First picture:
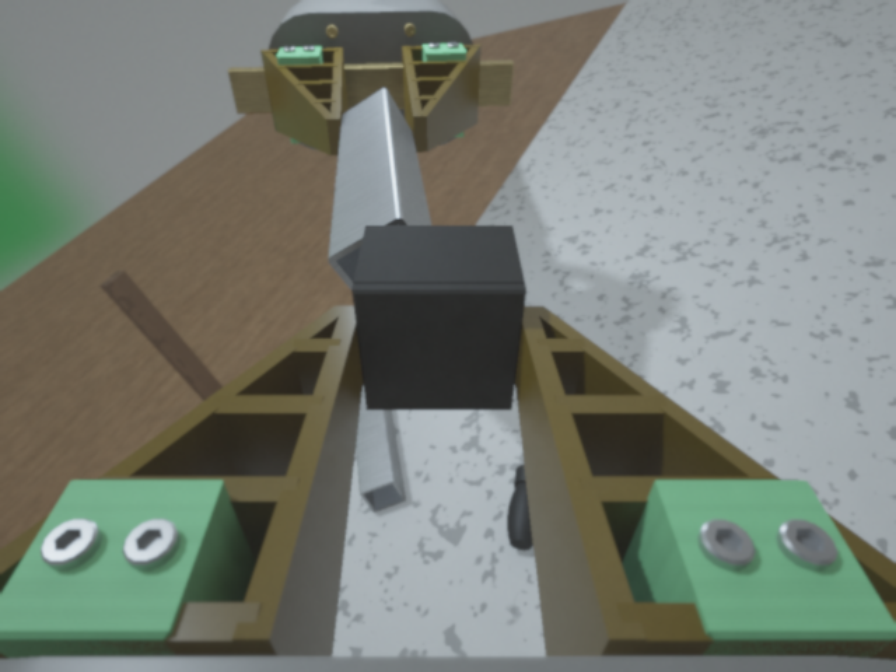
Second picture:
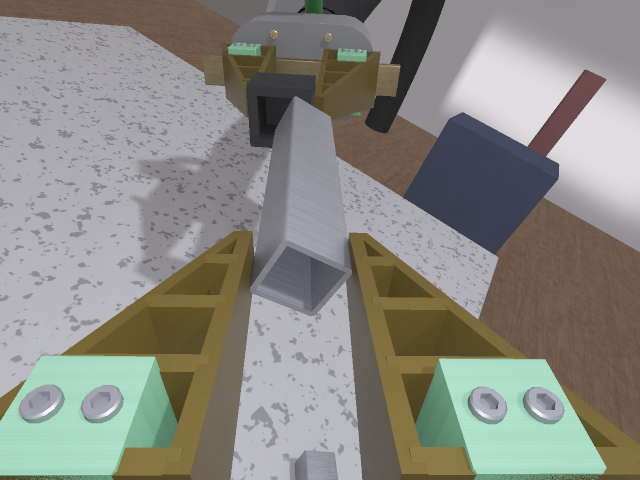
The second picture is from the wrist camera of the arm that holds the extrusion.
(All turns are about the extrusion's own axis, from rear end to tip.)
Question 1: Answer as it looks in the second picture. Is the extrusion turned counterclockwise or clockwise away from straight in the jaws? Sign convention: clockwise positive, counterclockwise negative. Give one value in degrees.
+29
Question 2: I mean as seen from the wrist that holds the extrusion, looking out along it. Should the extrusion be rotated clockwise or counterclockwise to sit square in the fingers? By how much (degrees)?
Counterclockwise, 29 deg
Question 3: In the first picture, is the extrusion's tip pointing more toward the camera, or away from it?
Toward
